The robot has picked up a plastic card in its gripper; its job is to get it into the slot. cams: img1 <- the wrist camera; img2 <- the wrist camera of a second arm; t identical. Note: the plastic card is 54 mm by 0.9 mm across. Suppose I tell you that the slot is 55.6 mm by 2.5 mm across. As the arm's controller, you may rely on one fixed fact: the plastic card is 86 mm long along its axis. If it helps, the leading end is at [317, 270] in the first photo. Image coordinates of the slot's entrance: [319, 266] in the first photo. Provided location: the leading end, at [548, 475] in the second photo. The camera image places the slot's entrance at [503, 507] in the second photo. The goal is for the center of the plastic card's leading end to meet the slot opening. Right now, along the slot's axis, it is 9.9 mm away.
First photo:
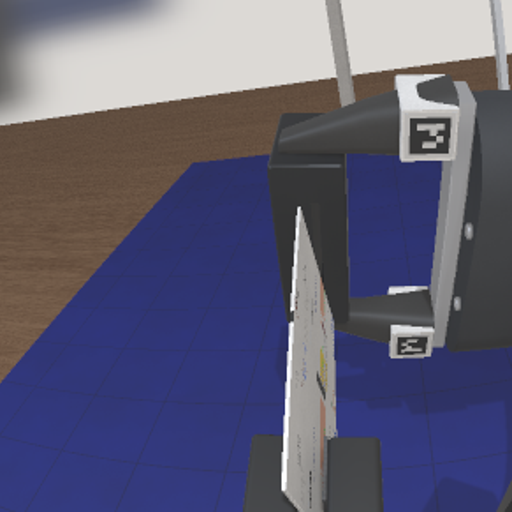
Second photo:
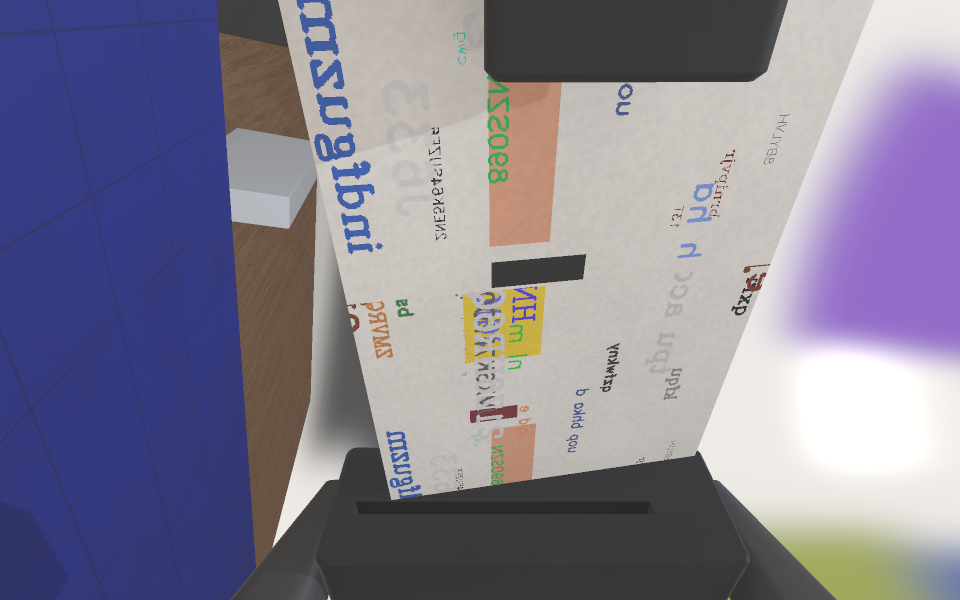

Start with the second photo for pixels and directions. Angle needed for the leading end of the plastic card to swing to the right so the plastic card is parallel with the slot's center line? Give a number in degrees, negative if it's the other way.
-1
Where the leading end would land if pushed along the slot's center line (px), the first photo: [318, 250]
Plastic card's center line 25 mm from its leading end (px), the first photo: [316, 329]
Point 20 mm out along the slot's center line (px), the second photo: [506, 435]
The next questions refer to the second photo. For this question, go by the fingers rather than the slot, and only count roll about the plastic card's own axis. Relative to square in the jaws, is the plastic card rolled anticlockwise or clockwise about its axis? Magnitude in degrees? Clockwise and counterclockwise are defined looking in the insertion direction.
Anticlockwise, 10 deg
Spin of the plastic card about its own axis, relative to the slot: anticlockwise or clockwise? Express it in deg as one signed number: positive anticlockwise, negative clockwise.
9
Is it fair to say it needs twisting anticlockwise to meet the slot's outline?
No
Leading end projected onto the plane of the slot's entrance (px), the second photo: [544, 508]
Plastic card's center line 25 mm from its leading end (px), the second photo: [559, 370]
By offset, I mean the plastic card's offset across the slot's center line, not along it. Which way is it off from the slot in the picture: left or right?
Right
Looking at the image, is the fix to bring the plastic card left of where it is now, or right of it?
The fix is to bring it left.
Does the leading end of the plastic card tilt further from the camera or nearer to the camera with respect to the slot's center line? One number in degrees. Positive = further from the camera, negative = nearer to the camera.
2
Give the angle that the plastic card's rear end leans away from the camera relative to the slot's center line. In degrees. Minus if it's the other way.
-2
